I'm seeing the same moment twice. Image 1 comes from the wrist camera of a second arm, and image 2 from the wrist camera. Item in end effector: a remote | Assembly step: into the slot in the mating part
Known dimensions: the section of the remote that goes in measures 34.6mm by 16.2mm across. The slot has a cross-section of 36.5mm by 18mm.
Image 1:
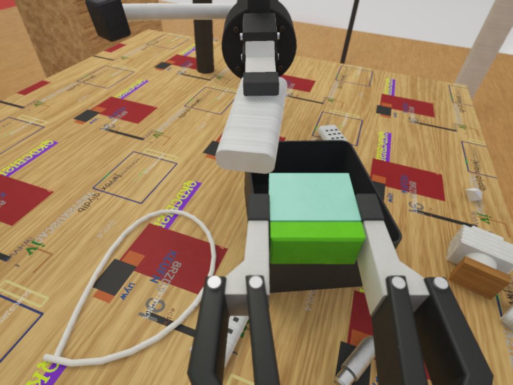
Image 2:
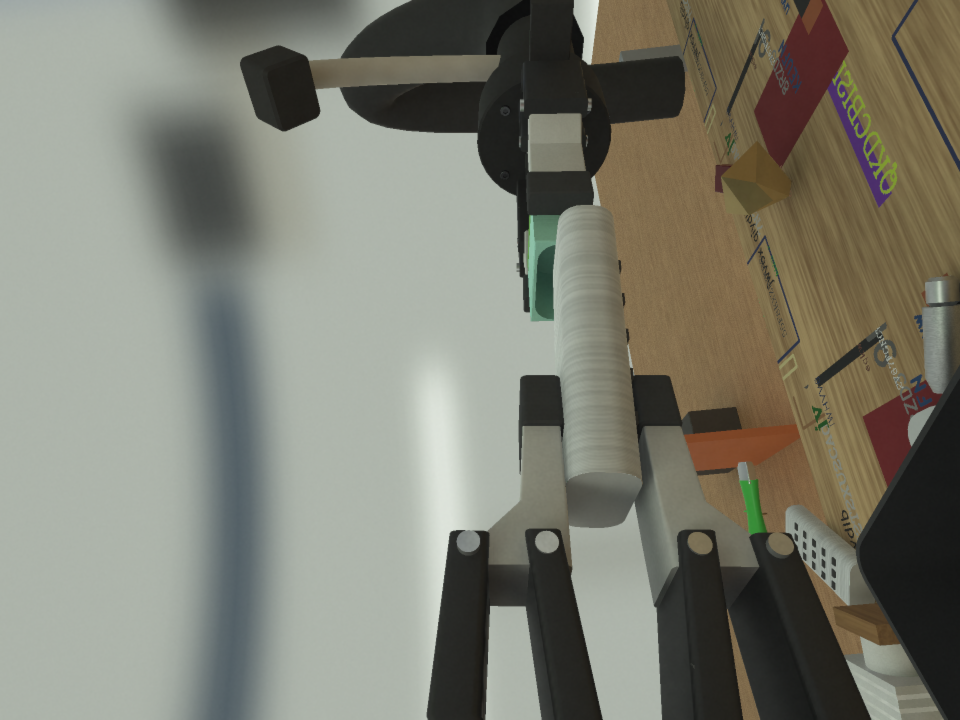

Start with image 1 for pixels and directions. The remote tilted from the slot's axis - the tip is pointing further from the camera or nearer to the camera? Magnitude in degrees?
2 degrees further
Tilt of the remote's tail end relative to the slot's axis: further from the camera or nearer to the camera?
Nearer
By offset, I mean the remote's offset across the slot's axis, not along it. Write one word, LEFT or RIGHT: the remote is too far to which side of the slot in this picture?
LEFT
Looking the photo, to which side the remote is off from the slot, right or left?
Left
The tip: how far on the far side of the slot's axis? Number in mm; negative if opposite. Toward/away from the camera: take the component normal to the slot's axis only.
0.8
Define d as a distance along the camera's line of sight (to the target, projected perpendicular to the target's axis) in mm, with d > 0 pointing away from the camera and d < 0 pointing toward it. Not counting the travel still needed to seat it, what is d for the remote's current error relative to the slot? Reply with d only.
0.8
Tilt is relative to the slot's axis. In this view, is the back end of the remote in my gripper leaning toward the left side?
No
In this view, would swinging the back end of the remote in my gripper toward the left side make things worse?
No
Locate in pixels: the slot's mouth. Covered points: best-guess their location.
(306,187)
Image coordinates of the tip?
(244,162)
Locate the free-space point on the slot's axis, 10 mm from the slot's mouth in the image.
(304,173)
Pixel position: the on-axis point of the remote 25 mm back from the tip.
(251,134)
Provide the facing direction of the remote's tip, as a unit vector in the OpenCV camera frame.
[-0.15, 0.75, -0.64]
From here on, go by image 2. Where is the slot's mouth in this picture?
(560,284)
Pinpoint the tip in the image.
(581,248)
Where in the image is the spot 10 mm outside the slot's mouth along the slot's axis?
(562,302)
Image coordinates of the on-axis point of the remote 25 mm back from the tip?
(585,311)
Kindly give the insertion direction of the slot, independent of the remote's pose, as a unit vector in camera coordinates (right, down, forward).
[0.02, -0.74, 0.67]
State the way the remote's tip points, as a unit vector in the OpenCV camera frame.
[0.05, -0.82, 0.56]
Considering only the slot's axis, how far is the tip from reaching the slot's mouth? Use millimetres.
22.5 mm
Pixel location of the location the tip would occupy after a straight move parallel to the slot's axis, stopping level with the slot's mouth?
(575,207)
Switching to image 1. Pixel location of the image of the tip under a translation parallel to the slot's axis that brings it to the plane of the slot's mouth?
(243,190)
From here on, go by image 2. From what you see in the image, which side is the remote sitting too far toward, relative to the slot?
The right
